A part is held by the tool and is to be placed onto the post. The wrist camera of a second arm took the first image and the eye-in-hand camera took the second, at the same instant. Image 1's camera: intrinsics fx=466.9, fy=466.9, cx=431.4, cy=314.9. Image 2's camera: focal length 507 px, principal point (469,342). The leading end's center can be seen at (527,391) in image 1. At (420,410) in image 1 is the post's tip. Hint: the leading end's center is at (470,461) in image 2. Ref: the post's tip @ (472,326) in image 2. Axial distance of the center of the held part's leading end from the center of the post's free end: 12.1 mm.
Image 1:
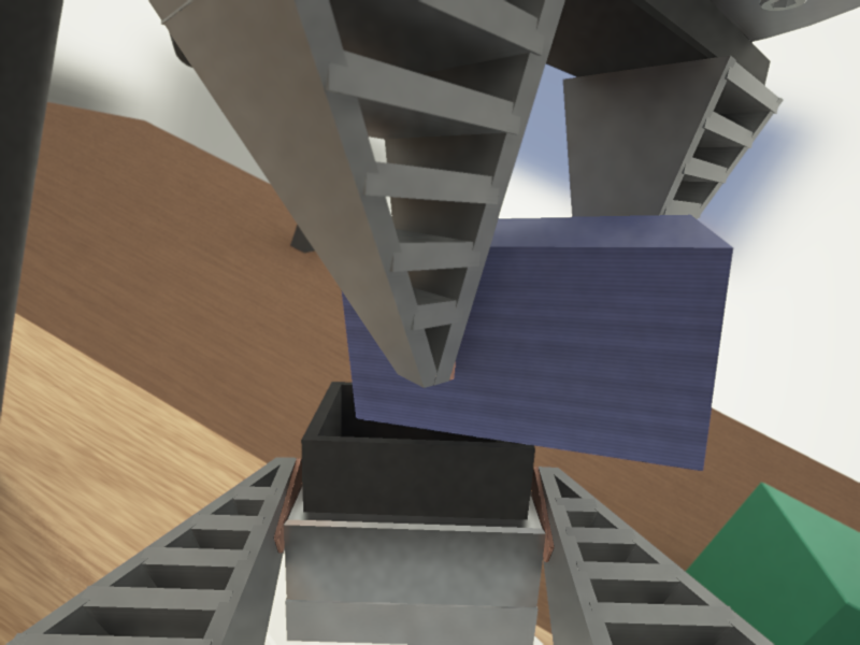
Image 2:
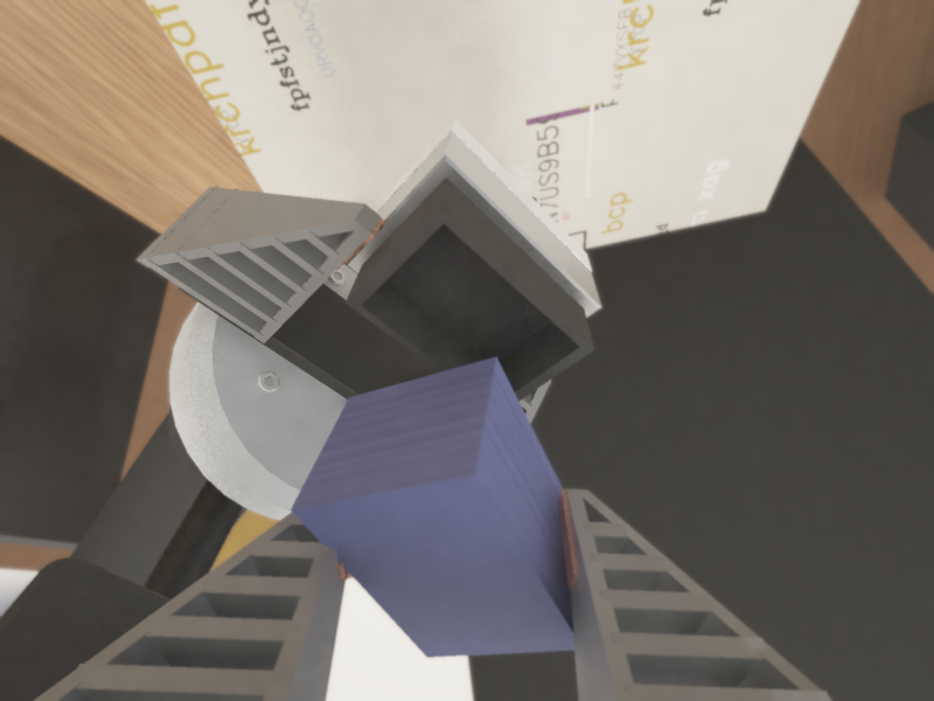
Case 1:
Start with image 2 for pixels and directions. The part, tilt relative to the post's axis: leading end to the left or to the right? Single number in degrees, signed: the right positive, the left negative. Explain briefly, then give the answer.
Leading end at (470,461)
20 mm back along its center line: (452,554)
If it were straight, that would be at (465,558)
The difference has a component of 13.3 px to the left
At about 6.15 px/mm, that's 13.3 / 6.15 = 2.2 mm
Its back end leans asin(2.2 / 20) = 6° that way, so its leading end points to the right
=> 6
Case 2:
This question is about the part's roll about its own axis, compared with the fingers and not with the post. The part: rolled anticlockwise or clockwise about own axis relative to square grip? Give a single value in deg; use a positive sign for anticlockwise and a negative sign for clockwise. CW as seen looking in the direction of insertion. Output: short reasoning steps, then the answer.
Across its leading end, its midline runs from (405,474) to (542,447)
Square in the fingers, that would run from (396,451) to (546,472)
So it's rolled about 27° anticlockwise
=> 27
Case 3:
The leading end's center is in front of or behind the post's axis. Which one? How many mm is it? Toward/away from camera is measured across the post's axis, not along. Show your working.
Image 2: leading end at (470,461), post at (472,326)
Image 1: leading end at (527,391), post at (420,410)
Let g be the gap along the axis, d the offset away from image 2's camera, and s the offset to the right in image 2
s ≈ 1.1 mm
In image 2 it looks 26.2 mm out along the axis: 0.58 g + 0.82 d - 0.01 s = 26.2
In image 1 it looks 3.5 mm out along the axis: 0.9 g - 0.33 d + 0.29 s = 3.5
Solving: g = 12.1 mm, d = 23.4 mm
=> 23.4 mm behind
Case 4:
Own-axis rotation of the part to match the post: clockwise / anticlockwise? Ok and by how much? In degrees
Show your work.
Across its leading end, its midline runs from (405,474) to (542,447)
Matched to the post, that would run from (421,490) to (527,427)
So it's rolled about 21° clockwise
=> 21° anticlockwise
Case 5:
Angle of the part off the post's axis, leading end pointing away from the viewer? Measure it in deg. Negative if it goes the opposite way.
2
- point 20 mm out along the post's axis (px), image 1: (424,311)
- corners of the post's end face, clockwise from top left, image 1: (331,381), (510,388), (535,448), (301,439)
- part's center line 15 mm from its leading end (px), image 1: (527,298)
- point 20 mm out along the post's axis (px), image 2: (467,401)
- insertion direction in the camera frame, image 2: [0.04, -0.60, 0.80]
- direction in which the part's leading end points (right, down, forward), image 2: [0.15, -0.57, 0.81]
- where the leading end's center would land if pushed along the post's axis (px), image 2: (472,416)
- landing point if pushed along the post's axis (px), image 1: (520,460)
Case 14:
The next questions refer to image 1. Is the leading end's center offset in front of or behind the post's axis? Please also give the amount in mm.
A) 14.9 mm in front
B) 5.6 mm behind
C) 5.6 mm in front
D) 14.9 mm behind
A
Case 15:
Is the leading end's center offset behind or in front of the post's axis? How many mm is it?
14.9 mm in front
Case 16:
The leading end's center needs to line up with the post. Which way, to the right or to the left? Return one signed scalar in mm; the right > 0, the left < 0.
-18.2
